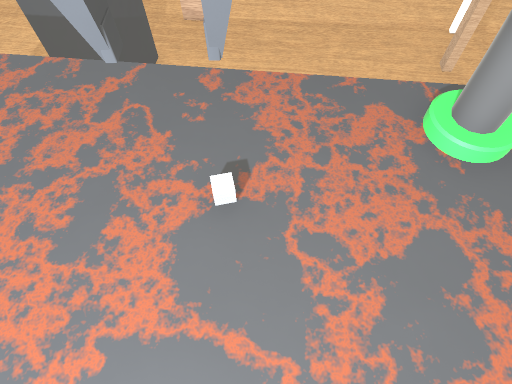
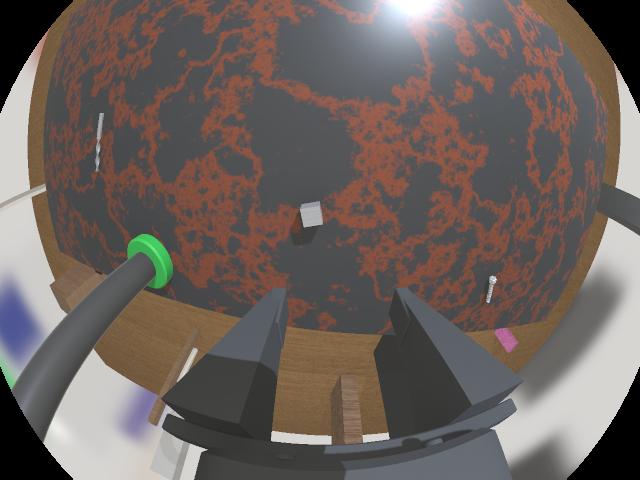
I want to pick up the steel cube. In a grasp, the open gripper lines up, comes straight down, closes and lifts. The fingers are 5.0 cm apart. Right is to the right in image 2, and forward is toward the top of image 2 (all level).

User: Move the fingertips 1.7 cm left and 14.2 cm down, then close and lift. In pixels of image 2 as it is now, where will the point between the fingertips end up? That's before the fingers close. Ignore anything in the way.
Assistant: [314, 213]

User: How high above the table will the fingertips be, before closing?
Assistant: 1.2 cm

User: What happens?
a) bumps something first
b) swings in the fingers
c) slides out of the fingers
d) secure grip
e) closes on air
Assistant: d

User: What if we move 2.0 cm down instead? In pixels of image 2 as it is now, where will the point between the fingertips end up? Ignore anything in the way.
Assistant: [338, 279]

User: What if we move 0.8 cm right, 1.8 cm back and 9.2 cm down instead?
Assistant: [341, 249]

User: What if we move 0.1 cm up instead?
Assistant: [340, 304]

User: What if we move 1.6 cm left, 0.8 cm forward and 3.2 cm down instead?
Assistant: [310, 256]

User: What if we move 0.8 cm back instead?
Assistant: [339, 315]

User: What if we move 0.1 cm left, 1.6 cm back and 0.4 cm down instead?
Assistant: [335, 320]

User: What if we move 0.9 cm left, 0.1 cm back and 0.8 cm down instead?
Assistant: [321, 294]

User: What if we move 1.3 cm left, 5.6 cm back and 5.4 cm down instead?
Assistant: [316, 311]
